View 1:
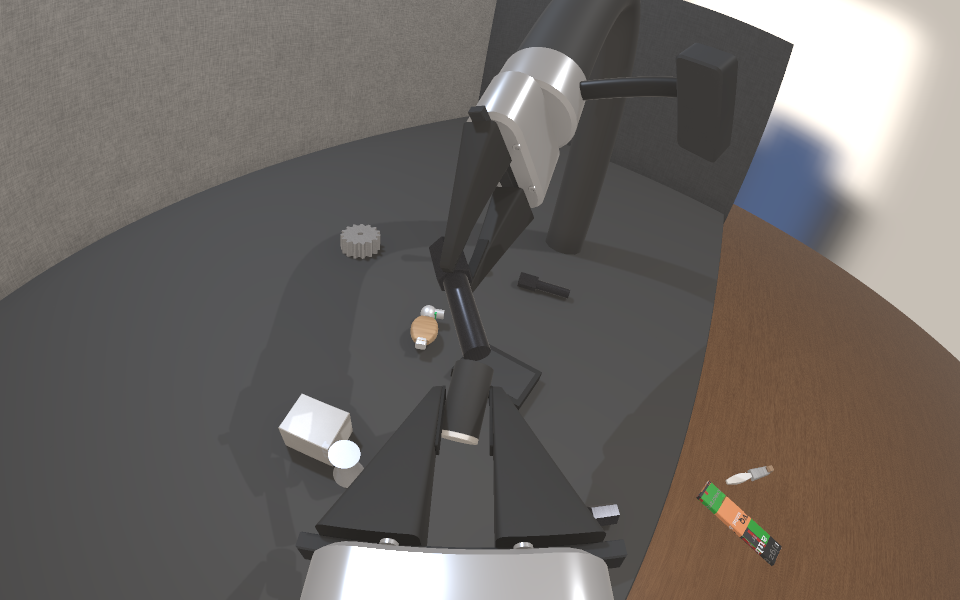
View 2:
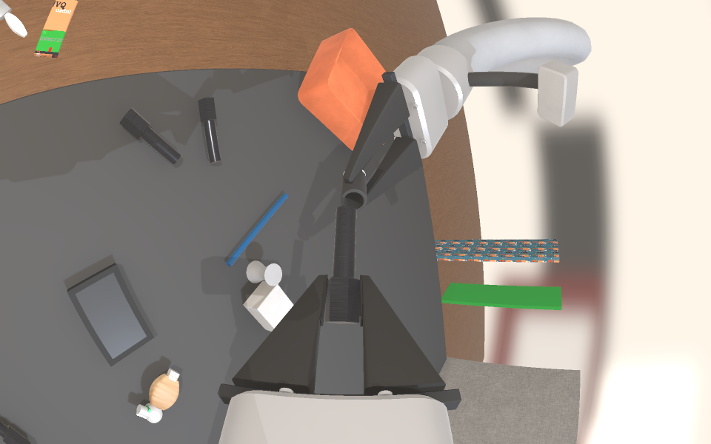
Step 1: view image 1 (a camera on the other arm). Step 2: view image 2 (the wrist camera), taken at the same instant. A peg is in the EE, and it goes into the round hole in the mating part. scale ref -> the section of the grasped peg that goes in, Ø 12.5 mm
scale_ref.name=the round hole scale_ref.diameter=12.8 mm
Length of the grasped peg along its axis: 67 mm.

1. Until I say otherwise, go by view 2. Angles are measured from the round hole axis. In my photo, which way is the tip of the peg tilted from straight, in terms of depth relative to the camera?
Toward the camera
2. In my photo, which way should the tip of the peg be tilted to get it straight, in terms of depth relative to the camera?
Away from the camera
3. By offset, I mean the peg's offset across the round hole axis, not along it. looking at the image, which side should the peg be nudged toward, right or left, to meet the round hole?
right
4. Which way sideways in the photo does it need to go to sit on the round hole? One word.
right
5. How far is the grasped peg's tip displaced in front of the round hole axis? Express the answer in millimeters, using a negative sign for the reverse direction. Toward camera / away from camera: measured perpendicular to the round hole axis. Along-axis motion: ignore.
-2.4
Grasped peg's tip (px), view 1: [477, 354]
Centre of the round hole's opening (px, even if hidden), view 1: [474, 366]
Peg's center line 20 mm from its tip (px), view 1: [466, 317]
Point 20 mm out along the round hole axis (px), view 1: [484, 323]
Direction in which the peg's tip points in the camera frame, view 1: [0.26, 0.78, -0.57]
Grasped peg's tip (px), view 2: [346, 210]
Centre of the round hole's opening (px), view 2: [353, 200]
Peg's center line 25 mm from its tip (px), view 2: [344, 249]
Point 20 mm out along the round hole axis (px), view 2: [353, 219]
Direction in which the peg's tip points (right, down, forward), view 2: [0.02, -0.92, 0.38]
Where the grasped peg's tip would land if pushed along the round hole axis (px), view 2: [346, 203]
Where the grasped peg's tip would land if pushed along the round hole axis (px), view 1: [473, 369]
